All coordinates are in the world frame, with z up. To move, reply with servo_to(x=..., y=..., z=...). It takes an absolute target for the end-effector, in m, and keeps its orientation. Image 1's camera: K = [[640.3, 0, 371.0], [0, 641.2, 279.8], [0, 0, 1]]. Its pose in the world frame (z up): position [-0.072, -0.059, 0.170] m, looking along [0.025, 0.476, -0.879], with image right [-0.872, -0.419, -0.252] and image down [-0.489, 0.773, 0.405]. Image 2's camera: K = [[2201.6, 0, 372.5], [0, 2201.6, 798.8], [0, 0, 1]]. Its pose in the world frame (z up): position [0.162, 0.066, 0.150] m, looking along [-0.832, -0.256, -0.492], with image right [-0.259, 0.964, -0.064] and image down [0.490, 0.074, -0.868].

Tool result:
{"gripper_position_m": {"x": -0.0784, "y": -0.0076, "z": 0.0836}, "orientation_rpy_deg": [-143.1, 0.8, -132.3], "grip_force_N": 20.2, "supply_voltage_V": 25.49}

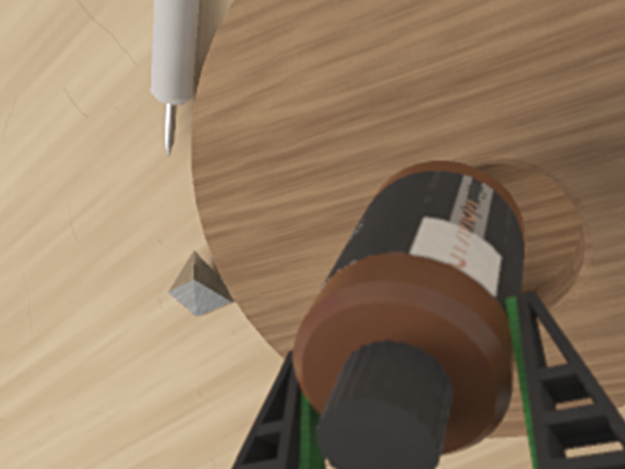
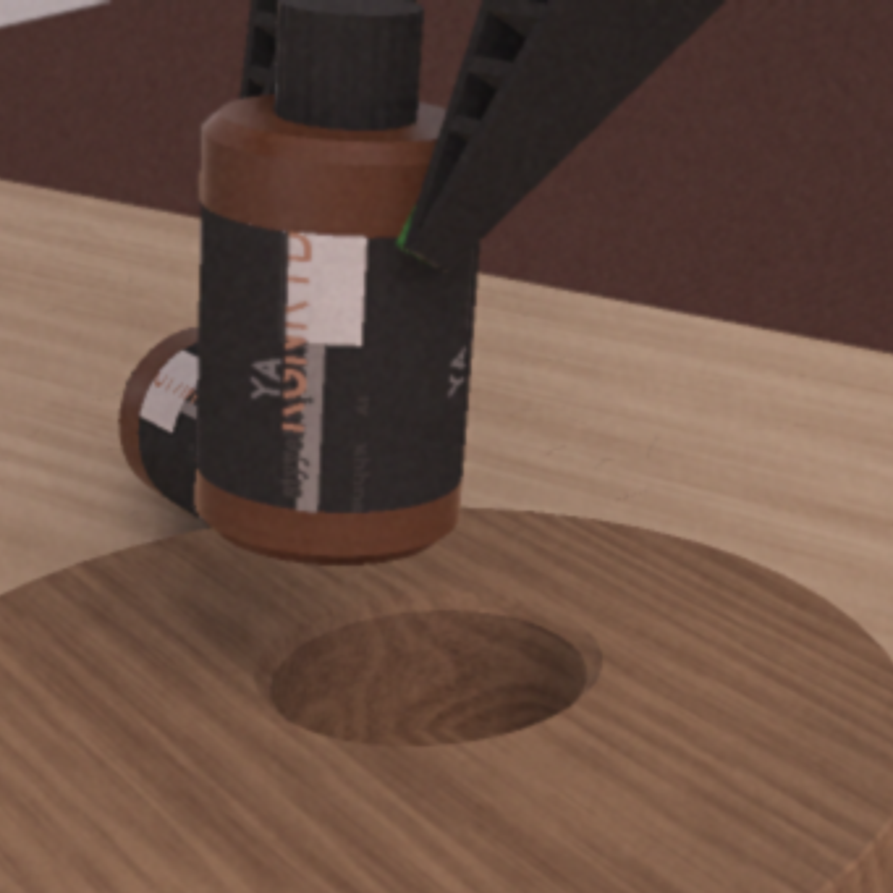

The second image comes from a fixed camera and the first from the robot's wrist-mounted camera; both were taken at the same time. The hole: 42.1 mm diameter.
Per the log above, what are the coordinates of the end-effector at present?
{"x": -0.0784, "y": -0.0076, "z": 0.0836}
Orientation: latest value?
[-143.1, 0.8, -132.3]
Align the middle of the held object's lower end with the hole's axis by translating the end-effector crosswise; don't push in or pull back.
servo_to(x=-0.0923, y=0.0003, z=0.0836)
